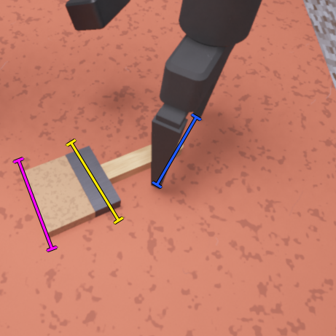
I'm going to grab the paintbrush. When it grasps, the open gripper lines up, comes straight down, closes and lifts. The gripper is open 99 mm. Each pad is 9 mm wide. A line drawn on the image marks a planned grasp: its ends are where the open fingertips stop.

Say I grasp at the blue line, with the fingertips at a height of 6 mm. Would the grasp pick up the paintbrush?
No.
